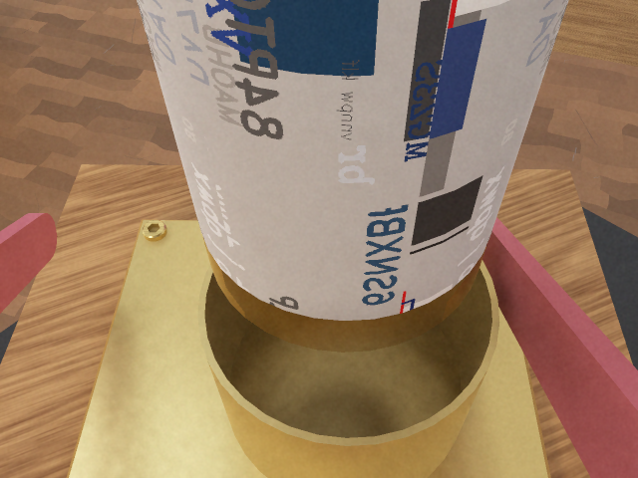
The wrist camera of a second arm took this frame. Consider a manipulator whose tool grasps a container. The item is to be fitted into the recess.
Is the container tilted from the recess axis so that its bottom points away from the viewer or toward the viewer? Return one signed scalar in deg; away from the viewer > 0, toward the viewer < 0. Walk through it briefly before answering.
If it were straight, the container would be seen about 39° from end-on
It's seen about 39° from end-on
Its top leans 39 - 39 = 0°
Final answer: 0

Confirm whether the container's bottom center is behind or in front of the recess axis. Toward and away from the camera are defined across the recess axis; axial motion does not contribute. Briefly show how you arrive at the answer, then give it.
Bottom at [343, 237], recess at [347, 297]
Gap along the axis ≈ 11.5 mm
Pushed straight in, it lands at [343, 274]
Its miss has a component of 22.6 px away from the viewer
Scale that way ≈ 4.36 px/mm
Offset = 22.6 / 4.36 = 5.2 mm
Final answer: behind

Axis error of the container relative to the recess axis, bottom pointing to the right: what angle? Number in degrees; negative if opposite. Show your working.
Bottom at [343, 237]
30 mm back along its center line: [346, 102]
If it were straight, that would be at [346, 102]
The difference has a component of 0.0 px to the right
At about 7.23 px/mm, that's 0.0 / 7.23 = 0.0 mm
Its top leans asin(0.0 / 30) = 0° that way
Final answer: 0

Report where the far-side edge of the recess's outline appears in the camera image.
[349, 193]

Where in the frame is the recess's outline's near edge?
[343, 437]

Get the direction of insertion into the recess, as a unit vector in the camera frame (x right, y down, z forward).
[0.02, 0.62, 0.78]

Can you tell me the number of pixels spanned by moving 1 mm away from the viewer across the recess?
4.5

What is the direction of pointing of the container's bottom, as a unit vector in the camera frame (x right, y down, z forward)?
[0.02, 0.62, 0.78]

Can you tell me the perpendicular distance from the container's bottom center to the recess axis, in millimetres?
5.3 mm

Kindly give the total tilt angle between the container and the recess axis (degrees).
0°
